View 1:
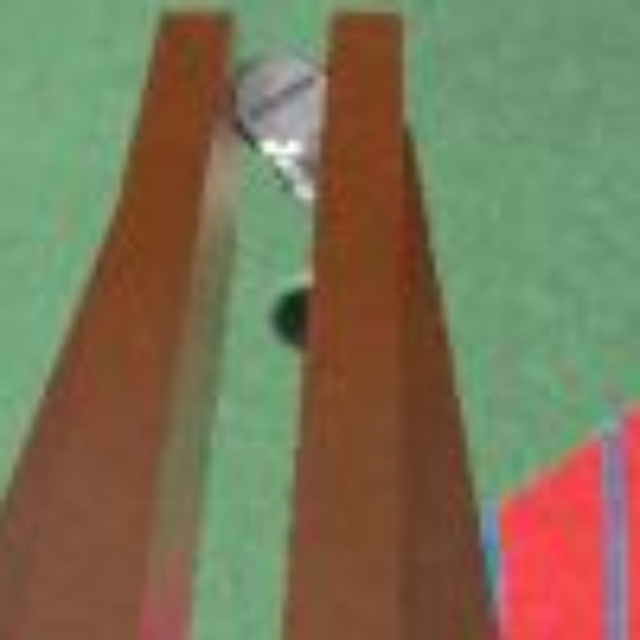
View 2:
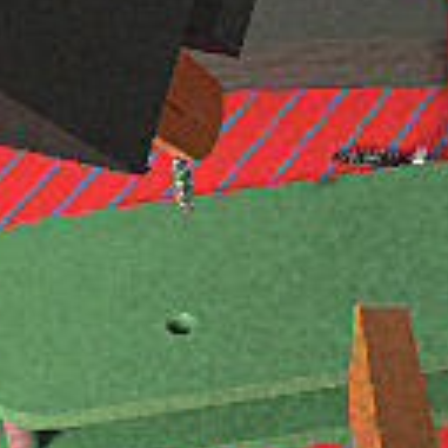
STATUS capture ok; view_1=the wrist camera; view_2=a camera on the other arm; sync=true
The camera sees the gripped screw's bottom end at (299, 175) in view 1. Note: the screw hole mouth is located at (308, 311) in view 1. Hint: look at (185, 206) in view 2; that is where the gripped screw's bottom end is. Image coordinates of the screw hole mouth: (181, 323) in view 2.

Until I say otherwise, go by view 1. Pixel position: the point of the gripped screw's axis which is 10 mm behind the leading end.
(291, 138)
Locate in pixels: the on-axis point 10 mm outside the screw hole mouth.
(304, 289)
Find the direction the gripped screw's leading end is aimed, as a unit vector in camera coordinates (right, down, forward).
[-0.01, 0.23, 0.97]
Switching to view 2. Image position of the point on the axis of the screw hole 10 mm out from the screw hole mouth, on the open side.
(176, 276)
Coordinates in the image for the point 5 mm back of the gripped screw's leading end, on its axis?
(182, 180)
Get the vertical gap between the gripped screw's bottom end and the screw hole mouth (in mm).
20
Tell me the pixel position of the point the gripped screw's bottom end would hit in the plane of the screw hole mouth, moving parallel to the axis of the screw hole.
(196, 305)
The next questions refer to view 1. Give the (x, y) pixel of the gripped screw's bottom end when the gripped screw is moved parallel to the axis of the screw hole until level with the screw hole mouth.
(307, 233)
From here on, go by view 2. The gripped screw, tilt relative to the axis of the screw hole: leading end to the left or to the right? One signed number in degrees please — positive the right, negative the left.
1
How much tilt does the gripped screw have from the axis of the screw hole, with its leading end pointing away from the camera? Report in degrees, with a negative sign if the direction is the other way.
-1
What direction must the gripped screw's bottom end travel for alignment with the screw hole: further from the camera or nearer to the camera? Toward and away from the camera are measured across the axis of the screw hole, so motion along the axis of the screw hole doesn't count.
nearer
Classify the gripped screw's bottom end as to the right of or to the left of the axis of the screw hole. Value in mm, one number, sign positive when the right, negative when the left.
3
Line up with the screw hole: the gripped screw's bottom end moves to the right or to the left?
left
